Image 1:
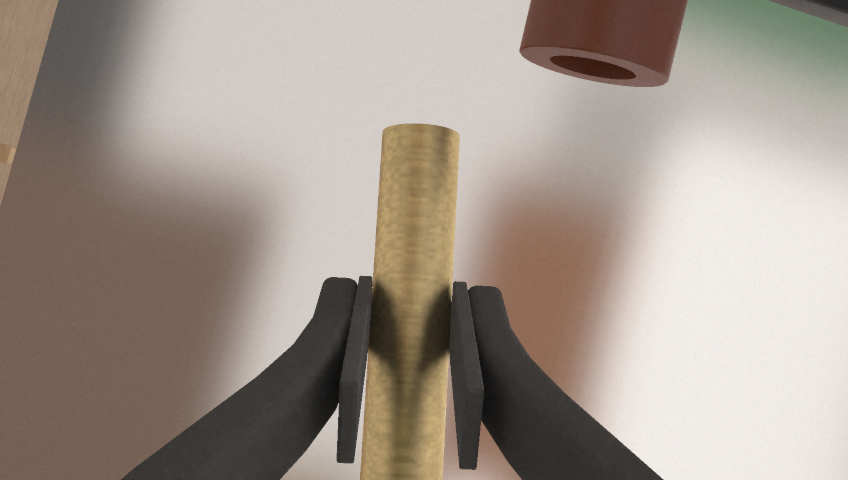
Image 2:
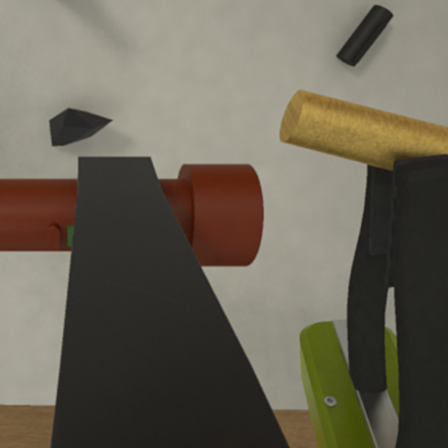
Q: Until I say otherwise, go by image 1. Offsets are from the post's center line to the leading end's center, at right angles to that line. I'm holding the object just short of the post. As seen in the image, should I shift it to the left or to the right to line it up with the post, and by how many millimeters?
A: To the left, 30.1 mm
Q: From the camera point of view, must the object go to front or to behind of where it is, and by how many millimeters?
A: To behind, 14.8 mm
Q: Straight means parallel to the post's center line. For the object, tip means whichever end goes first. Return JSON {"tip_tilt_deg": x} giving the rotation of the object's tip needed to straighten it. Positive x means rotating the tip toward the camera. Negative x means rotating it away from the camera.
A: {"tip_tilt_deg": 10}
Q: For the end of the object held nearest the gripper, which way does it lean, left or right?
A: right
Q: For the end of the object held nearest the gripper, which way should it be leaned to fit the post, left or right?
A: left
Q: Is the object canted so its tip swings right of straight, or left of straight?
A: Left
